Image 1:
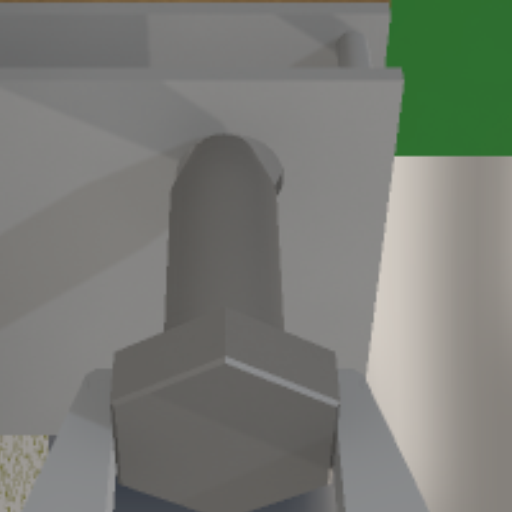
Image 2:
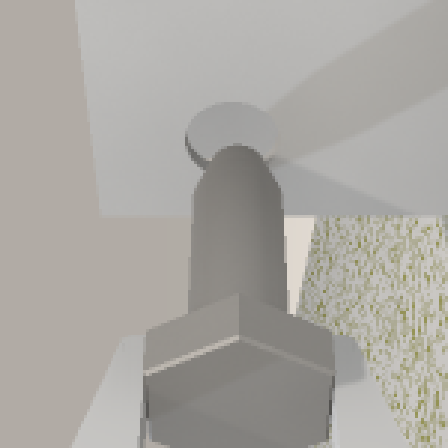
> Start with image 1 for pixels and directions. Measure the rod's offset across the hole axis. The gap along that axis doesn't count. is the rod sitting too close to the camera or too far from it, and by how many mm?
too close to the camera, 4.6 mm

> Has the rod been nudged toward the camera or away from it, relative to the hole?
Toward it

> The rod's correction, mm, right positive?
0.9 mm

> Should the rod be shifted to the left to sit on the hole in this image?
No

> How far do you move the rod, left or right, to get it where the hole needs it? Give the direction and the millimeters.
0.9 mm right
